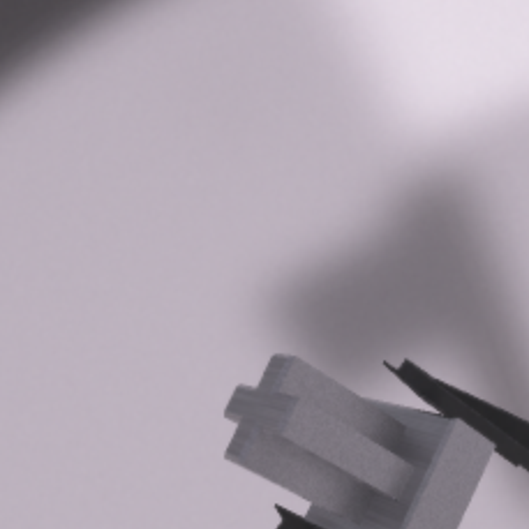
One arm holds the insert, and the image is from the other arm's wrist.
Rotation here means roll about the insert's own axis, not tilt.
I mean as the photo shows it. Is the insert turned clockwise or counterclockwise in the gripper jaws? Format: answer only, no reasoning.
counterclockwise
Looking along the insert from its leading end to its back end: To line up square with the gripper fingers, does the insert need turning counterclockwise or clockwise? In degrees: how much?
clockwise, 20°
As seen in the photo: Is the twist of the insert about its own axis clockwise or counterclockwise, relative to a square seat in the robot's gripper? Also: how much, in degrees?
counterclockwise, 20°
